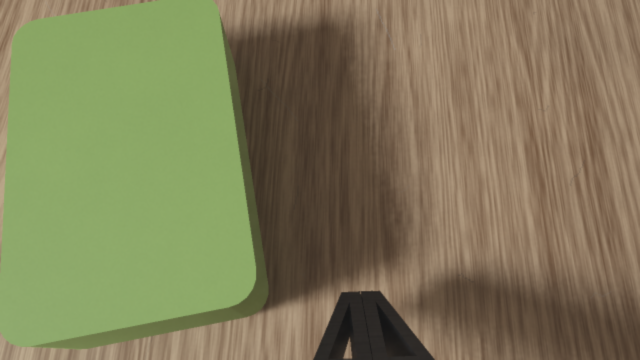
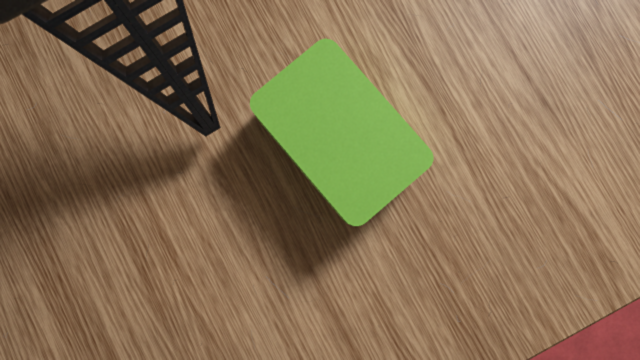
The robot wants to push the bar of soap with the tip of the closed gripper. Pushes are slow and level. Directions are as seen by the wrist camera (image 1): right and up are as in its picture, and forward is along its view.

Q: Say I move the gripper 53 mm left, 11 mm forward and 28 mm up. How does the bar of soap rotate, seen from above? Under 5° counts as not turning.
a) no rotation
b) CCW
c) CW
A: c
